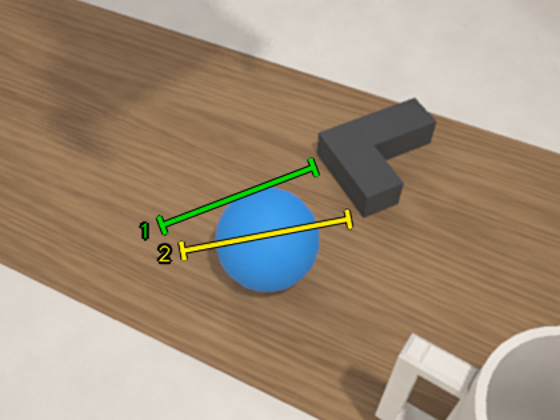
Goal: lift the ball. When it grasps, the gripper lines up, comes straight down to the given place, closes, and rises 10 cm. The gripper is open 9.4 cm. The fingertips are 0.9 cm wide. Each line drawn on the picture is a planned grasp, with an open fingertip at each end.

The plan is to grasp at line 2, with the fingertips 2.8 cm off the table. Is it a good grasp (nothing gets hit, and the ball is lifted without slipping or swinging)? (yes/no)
yes
